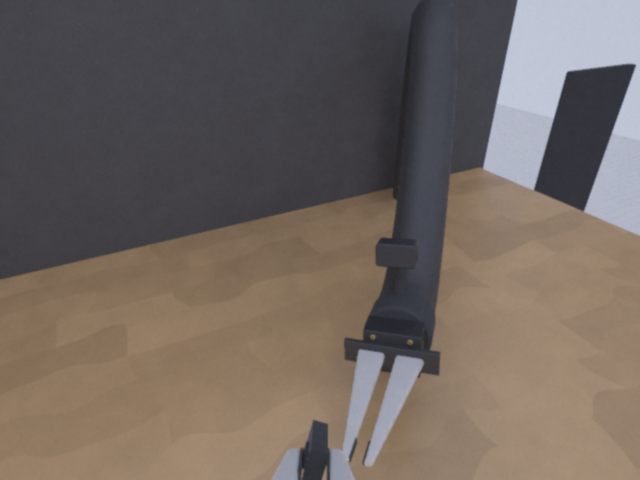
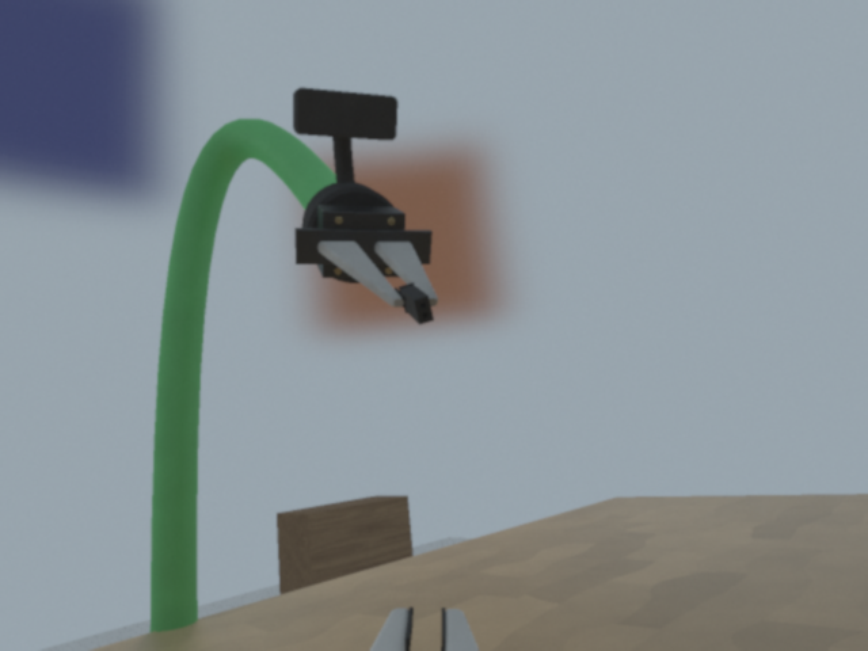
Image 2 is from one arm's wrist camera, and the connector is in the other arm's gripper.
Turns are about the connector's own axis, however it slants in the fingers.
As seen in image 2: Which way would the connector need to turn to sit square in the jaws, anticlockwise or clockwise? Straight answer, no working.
Clockwise
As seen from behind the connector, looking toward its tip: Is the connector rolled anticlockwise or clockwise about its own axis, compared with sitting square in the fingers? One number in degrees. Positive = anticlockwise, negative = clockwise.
-16
